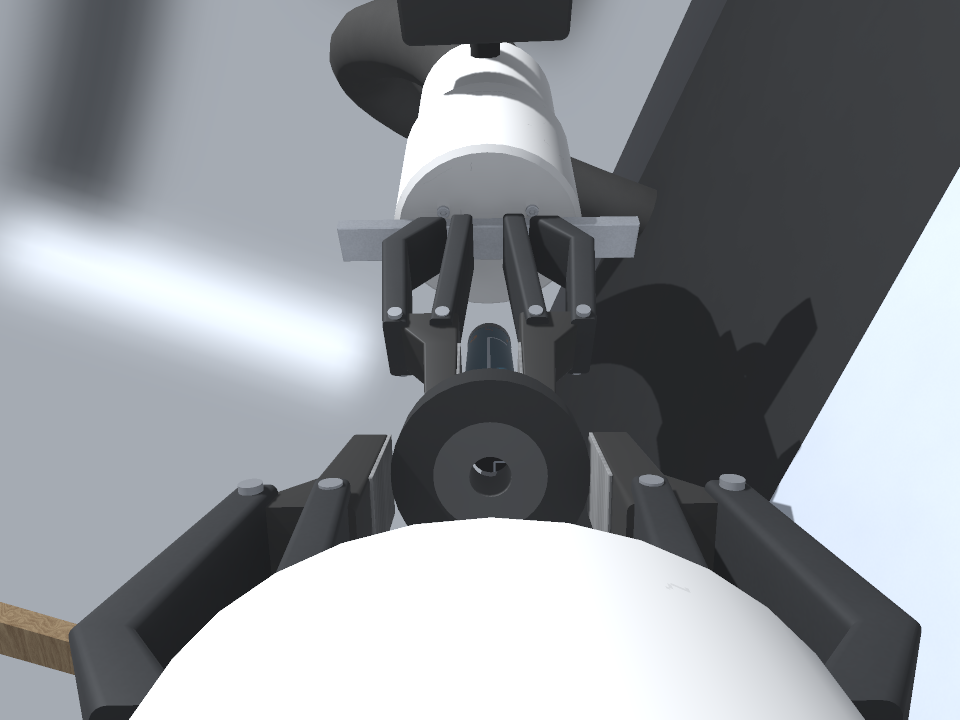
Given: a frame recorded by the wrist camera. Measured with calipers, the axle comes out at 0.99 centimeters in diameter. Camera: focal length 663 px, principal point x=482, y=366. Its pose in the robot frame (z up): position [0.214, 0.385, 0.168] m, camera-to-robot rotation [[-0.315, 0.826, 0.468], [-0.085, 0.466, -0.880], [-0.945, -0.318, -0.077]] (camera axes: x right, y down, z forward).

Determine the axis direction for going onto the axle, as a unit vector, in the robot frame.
[0.20, -0.98, 0.01]
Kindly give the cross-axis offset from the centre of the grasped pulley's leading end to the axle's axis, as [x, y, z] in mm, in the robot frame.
[0.0, 0.0, -0.1]
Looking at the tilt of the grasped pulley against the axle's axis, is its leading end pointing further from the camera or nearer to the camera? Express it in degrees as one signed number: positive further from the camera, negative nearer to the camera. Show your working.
Leading end at x=490, y=457
10 mm back along its center line: x=490, y=472
If it were straight, that would be at x=490, y=475
The difference has a component of 2.7 px nearer to the camera
At about 3.72 px/mm, that's 2.7 / 3.72 = 0.7 mm
Its rear end leans asin(0.7 / 10) = 4° that way, so its leading end points further from the camera
Final answer: 4
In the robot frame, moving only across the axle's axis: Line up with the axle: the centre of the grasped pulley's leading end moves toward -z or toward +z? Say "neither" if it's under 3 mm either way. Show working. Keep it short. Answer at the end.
Move to the right ≈ 0.1 mm, along [-0.33, -0.08, -0.94]
Move further from the camera ≈ 0.1 mm, along [0.92, 0.19, -0.34]
z: 0.1 × -0.94 + 0.1 × -0.34 = -0.1 mm
Final answer: neither
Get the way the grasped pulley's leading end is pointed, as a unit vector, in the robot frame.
[0.27, -0.96, -0.02]
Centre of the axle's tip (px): x=490, y=455
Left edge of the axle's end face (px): x=471, y=455
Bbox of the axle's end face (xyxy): [472, 437, 509, 472]
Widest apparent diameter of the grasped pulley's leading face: 185 px
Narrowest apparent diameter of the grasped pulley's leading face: 174 px
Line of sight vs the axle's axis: 25°
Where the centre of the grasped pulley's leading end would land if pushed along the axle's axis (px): x=490, y=454
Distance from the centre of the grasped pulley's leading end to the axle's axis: 0.1 mm
